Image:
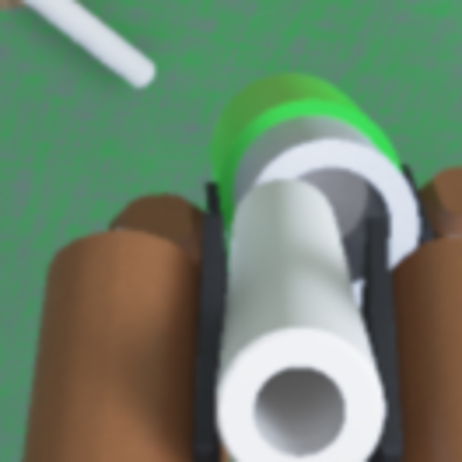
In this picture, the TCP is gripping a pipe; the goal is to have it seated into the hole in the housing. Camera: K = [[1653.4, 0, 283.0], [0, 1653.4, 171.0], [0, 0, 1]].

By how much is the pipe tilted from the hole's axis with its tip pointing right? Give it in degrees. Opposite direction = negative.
3
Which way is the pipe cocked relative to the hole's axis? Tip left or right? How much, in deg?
right, 3 degrees
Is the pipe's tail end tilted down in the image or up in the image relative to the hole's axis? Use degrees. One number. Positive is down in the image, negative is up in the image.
-1
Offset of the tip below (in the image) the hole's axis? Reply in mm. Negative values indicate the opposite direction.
-0.4
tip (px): x=283, y=228
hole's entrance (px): x=330, y=228
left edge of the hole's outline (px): x=268, y=228
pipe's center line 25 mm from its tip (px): x=288, y=283
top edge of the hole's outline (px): x=330, y=166
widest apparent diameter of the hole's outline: 125 px
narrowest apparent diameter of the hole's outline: 121 px
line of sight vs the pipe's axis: 10 degrees
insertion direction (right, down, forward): [-0.07, -0.15, 0.99]
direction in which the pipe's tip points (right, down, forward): [-0.01, -0.13, 0.99]
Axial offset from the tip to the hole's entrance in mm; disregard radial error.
Can't tell exactly from nearly end-on: roughly 0 to 8 mm. A look from the side would settle it.
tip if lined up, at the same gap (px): x=332, y=231
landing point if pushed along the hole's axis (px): x=282, y=224
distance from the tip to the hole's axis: 4.5 mm
